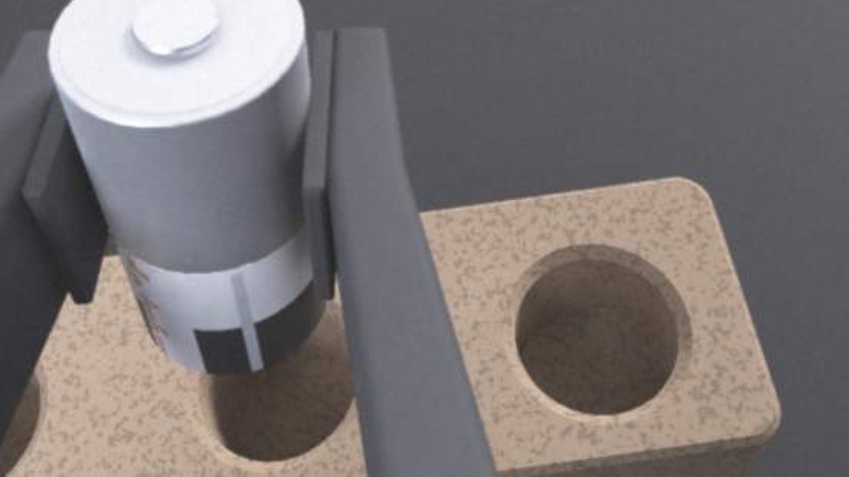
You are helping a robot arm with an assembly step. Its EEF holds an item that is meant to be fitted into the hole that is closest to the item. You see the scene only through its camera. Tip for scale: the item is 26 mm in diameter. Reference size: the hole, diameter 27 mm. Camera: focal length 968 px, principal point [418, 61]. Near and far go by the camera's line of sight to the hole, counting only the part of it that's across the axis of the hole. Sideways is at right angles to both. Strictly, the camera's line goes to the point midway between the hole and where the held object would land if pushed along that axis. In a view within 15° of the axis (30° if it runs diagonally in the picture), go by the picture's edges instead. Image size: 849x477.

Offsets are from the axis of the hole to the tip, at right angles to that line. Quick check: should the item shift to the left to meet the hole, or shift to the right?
It should shift to the left.
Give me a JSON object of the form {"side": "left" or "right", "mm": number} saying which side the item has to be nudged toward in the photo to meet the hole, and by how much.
{"side": "left", "mm": 1}
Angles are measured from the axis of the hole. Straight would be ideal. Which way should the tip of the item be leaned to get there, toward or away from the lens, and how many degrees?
Away from the lens, 3°
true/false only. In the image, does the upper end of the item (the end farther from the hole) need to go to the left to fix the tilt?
true
